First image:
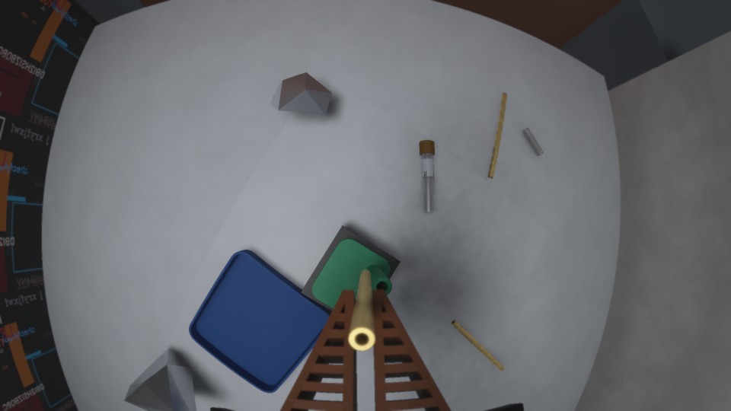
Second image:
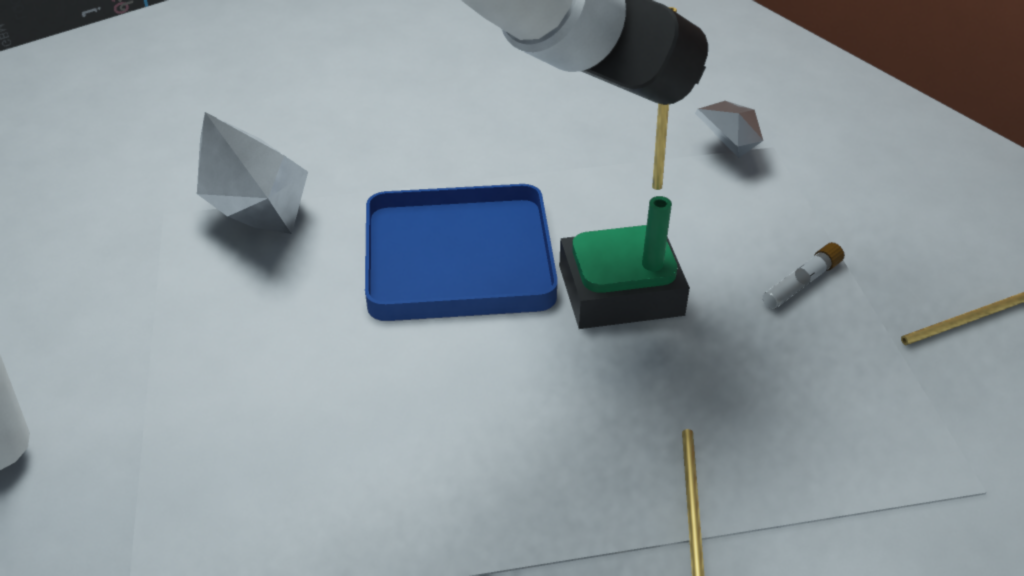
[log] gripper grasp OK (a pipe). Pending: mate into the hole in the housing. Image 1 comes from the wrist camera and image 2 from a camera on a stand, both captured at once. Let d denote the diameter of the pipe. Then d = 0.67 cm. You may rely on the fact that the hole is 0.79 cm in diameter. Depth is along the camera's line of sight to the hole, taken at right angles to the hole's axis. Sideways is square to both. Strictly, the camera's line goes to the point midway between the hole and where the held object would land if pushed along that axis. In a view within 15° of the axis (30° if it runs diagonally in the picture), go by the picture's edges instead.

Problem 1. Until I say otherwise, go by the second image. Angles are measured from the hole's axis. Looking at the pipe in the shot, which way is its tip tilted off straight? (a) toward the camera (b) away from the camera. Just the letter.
a
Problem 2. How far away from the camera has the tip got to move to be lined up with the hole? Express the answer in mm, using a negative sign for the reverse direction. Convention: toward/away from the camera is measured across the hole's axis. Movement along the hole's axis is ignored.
-14.8
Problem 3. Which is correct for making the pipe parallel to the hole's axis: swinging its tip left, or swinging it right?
Left
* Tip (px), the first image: x=365, y=274
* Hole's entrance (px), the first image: x=382, y=287
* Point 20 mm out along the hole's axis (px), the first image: x=387, y=295
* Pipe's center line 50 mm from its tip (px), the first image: x=364, y=288
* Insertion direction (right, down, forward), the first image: [-0.09, 0.05, 0.99]
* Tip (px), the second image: x=657, y=187
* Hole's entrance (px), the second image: x=660, y=202
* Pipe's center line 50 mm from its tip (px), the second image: x=662, y=116
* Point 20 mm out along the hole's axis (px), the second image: x=663, y=177
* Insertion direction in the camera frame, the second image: [0.00, 0.72, 0.69]
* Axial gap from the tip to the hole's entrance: 0.5 mm
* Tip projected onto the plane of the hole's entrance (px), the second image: x=657, y=187
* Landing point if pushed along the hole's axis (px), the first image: x=365, y=273
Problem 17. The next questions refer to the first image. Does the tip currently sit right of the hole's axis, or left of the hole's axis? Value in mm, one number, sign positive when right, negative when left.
-5.7
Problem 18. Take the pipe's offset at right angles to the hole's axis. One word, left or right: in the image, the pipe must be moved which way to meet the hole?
right
